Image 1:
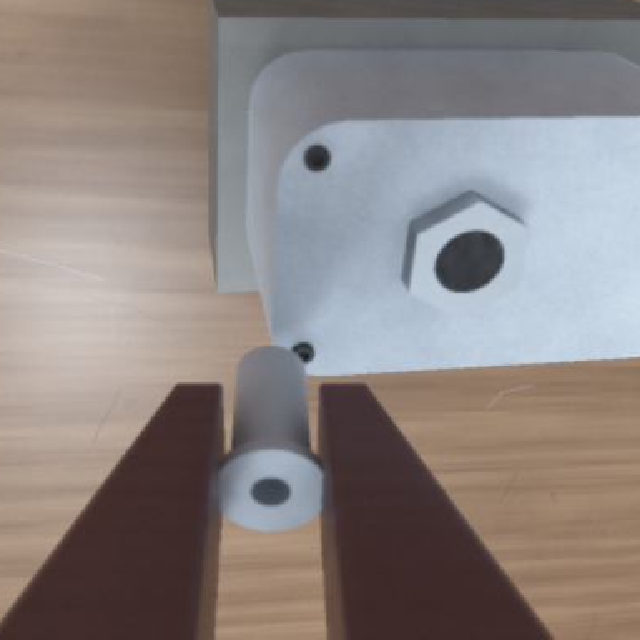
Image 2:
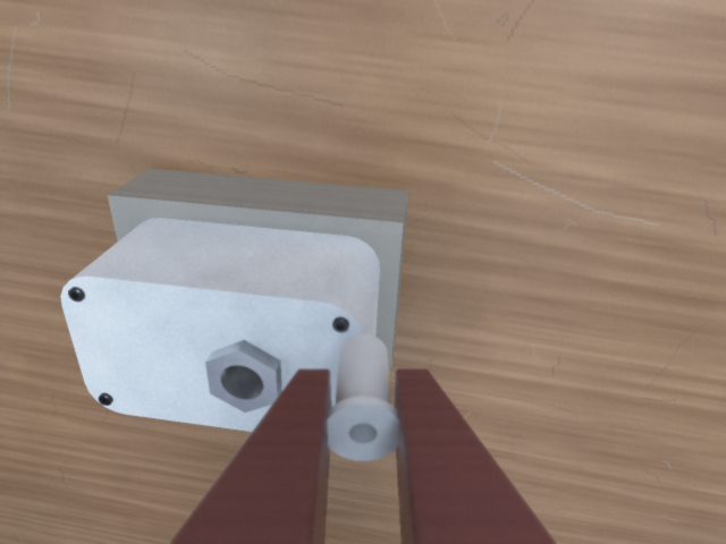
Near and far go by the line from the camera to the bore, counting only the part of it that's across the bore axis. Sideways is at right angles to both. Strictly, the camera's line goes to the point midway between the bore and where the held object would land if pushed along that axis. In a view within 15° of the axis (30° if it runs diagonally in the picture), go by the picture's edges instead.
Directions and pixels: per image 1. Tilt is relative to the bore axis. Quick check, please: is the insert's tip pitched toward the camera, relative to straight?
No

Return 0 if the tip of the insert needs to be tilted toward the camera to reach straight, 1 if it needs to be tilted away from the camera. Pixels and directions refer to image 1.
0

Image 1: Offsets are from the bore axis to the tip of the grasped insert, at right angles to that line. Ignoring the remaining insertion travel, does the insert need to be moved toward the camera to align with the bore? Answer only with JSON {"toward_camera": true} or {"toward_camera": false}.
{"toward_camera": true}

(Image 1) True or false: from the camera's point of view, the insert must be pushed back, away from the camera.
False

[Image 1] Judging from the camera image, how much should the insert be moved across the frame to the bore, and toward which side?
35.1 mm toward the right

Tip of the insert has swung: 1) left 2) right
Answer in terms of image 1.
2
